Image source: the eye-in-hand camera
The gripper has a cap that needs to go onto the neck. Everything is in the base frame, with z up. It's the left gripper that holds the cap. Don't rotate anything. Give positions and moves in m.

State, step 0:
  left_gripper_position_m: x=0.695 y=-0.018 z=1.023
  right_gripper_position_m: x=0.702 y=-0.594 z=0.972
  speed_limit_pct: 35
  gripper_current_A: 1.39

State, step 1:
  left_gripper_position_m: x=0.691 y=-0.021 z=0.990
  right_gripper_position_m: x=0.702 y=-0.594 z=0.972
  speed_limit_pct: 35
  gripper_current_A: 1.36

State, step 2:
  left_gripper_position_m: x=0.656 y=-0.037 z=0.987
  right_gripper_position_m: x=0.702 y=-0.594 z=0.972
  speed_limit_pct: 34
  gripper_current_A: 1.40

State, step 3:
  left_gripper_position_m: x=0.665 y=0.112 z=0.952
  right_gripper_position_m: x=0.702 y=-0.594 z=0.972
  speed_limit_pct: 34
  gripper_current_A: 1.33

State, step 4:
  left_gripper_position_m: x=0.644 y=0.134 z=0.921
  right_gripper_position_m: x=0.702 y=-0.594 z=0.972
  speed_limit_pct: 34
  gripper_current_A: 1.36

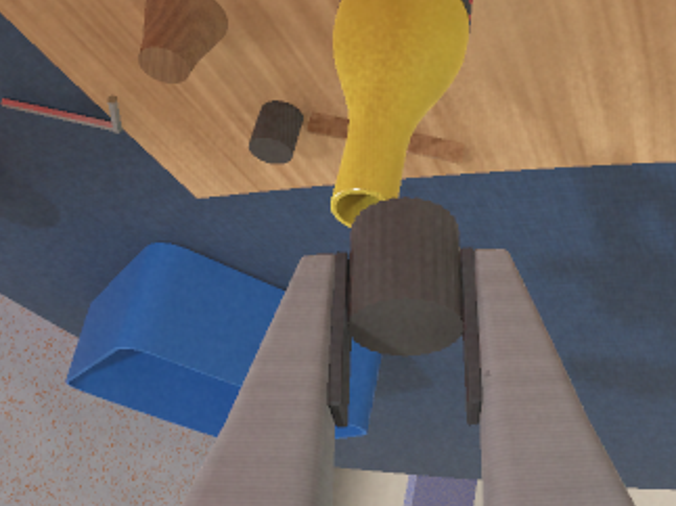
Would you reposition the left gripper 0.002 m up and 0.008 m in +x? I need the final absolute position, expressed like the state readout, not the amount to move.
x=0.652 y=0.134 z=0.923
